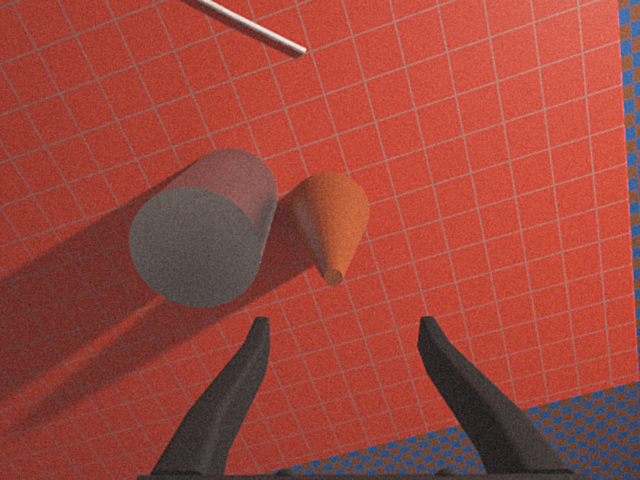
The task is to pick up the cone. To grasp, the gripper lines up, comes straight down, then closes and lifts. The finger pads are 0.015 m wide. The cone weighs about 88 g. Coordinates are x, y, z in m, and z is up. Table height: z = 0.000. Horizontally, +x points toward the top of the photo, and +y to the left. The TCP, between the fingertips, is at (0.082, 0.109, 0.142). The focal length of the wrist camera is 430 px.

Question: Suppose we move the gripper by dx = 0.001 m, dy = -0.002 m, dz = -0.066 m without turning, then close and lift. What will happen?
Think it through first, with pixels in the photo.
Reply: Open fingertips: (286, 259) and (394, 259)
Their height above the table: 0.076 m
Way in: clear.
The fingers overlap it by 0.021 m from their tips.
Width at the pads: 0.019 m
Once gripped, the pads press on it about 15° from head-on.
Weight: about 88 g
Center of mass: (329, 227), 0.000 m horizontally from the middle of where it's gripped
The pads can hold that.
Answer: It's held firmly, and lifts cleanly.

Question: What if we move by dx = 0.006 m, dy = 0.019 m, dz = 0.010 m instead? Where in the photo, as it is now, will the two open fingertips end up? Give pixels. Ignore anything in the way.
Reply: (212, 335) and (372, 335)

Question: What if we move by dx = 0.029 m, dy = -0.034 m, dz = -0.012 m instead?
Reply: (359, 252) and (506, 252)

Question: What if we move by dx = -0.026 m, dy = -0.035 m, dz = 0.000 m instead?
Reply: (358, 387) and (497, 386)

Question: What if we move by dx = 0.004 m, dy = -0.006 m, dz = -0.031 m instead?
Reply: (289, 285) and (416, 285)

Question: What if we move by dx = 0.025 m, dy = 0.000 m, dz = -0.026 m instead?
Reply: (273, 247) and (410, 247)

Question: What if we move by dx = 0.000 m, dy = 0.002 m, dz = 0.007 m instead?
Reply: (261, 344) and (416, 344)

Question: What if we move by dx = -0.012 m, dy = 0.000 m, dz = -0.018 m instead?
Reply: (275, 332) and (407, 332)

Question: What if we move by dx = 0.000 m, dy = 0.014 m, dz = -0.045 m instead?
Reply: (250, 278) and (369, 278)
